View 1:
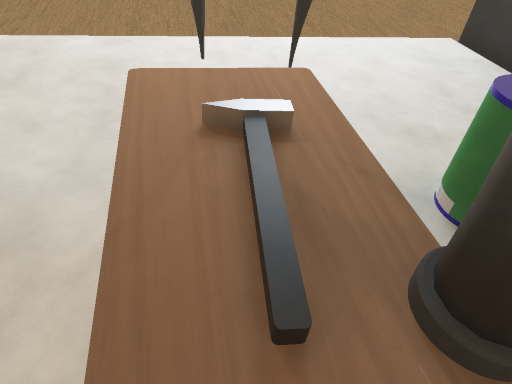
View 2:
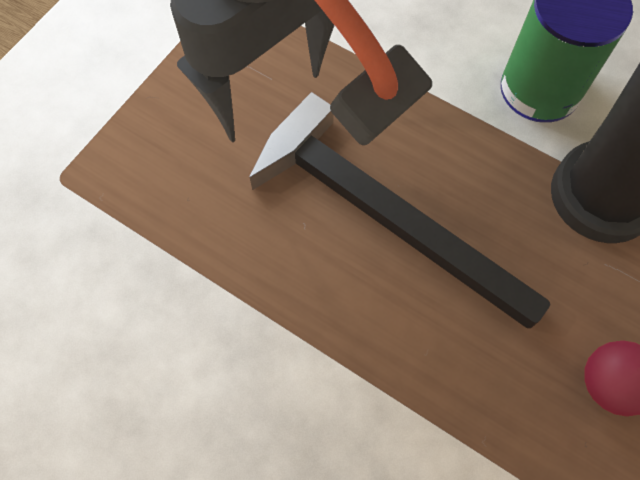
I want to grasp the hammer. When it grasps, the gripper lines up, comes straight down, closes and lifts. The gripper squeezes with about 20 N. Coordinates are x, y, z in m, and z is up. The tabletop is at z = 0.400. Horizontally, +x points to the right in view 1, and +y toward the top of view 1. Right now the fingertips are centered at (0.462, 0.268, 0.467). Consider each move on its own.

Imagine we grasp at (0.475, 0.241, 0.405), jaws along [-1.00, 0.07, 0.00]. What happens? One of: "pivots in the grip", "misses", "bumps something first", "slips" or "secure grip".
secure grip

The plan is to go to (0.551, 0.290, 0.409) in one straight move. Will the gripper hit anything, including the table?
No.

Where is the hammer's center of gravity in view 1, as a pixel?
(256, 124)
